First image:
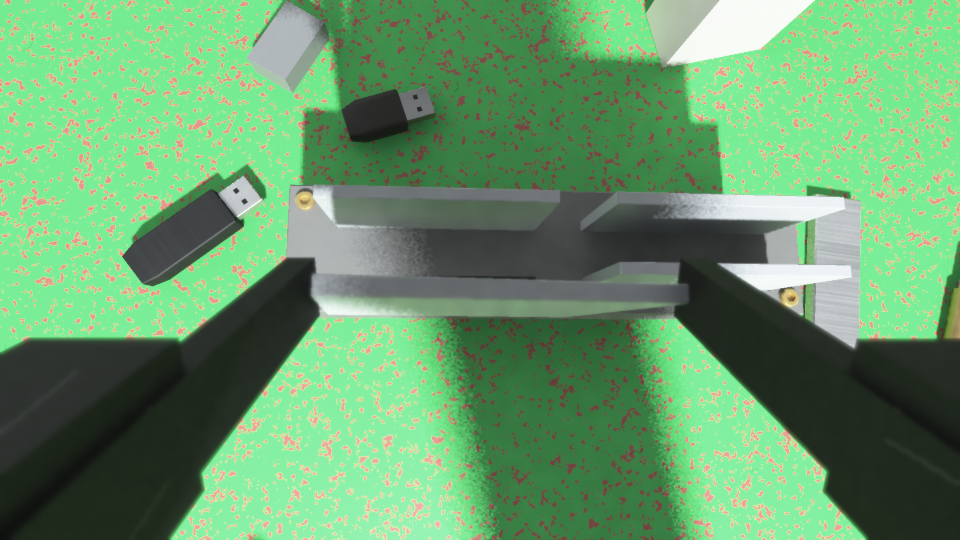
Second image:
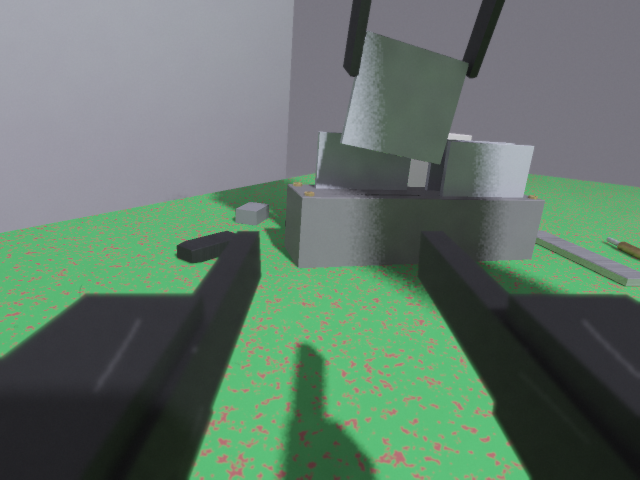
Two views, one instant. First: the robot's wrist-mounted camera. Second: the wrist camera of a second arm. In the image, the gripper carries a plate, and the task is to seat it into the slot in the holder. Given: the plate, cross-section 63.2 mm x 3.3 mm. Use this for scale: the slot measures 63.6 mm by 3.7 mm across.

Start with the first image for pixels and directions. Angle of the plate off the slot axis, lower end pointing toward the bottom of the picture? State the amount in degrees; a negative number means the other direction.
-0.2
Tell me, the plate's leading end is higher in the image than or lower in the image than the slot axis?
Lower
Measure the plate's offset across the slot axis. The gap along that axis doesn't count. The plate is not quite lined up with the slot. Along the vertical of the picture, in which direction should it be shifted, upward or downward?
Upward
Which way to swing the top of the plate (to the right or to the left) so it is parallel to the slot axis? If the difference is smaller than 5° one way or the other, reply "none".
Left
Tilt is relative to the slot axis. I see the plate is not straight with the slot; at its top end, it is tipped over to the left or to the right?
It is tipped to the right.
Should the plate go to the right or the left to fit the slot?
It should go to the left.
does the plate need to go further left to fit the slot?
yes
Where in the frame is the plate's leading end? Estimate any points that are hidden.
x=451, y=309
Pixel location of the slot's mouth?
x=436, y=281
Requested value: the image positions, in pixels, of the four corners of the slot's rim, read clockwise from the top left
x=334, y=274, x=535, y=276, x=536, y=288, x=333, y=286
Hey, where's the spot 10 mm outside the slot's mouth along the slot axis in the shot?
x=436, y=277
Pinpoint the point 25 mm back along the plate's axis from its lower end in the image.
x=472, y=303
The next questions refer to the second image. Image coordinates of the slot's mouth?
x=373, y=194
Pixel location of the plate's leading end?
x=391, y=154
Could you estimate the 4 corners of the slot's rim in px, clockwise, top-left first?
x=322, y=193, x=418, y=194, x=421, y=196, x=324, y=194
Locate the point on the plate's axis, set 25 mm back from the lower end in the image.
x=403, y=109
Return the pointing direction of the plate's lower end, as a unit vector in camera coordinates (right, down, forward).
[-0.21, 0.94, 0.26]
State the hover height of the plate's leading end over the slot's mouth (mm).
25.6
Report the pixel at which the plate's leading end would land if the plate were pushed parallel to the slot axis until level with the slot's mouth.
x=386, y=198
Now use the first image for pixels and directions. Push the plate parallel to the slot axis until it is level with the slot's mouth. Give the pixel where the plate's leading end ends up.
x=448, y=314
